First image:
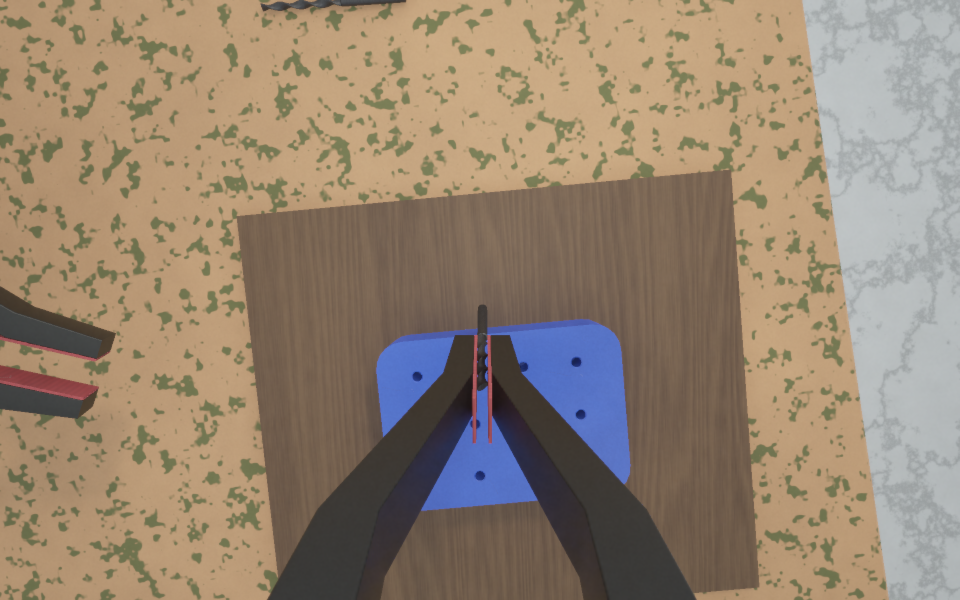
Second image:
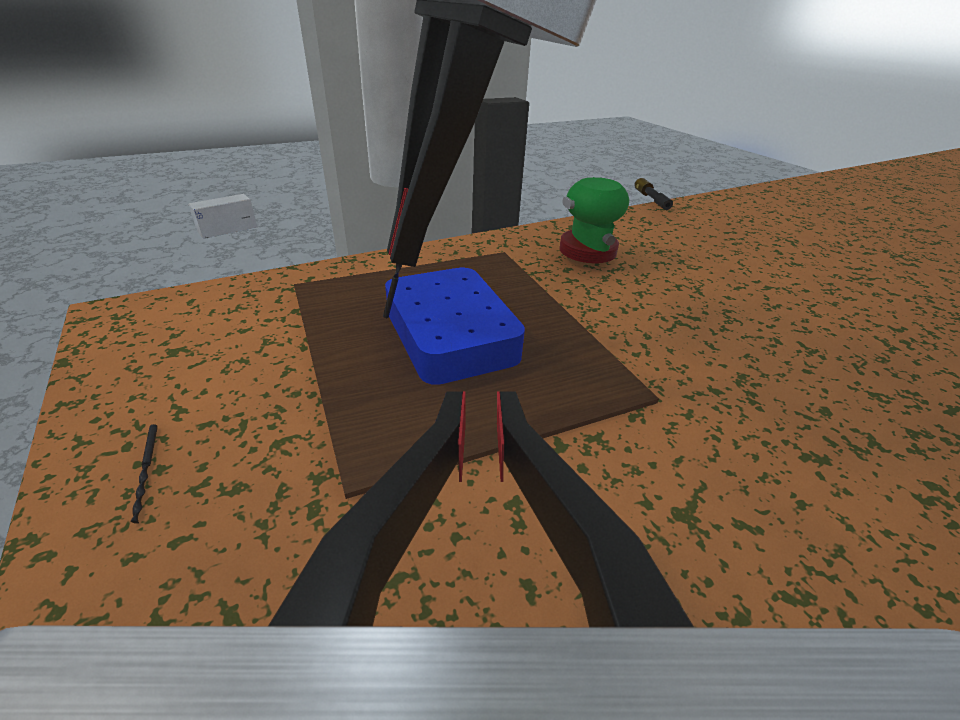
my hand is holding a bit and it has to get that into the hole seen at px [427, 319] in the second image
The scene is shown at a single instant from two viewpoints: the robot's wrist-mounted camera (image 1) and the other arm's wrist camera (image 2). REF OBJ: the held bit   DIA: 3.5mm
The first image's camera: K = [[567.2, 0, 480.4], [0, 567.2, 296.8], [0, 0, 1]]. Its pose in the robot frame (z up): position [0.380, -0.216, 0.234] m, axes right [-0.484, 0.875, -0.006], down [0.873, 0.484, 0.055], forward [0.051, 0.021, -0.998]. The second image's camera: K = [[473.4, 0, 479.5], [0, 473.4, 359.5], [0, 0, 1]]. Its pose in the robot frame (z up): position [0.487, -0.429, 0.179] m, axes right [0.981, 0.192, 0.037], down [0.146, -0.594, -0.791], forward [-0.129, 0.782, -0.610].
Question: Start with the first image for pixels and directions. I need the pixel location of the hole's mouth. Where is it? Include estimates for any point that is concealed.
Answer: (470, 372)
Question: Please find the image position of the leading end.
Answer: (482, 308)
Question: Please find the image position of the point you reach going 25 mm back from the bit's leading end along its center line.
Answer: (482, 336)
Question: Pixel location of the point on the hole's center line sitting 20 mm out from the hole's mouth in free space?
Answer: (468, 383)
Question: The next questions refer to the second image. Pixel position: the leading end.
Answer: (385, 317)
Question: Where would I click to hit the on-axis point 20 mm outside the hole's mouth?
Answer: (426, 289)
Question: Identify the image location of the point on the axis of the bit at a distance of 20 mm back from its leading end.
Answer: (393, 286)
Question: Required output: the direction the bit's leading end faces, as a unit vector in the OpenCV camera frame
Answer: [-0.32, 0.80, 0.50]
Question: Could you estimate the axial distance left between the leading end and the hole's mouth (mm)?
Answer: 2.7 mm
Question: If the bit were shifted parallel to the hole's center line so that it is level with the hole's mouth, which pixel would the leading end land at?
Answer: (386, 320)
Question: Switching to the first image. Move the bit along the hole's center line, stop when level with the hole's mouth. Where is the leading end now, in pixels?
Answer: (482, 307)
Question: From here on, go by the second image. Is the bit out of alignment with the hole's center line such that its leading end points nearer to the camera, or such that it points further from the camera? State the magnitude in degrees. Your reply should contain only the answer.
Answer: Nearer, 2.9°
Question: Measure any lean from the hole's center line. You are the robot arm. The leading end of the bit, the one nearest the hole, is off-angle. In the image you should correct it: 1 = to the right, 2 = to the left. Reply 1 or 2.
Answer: 1
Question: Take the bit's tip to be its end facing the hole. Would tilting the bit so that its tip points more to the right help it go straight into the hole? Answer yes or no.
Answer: yes
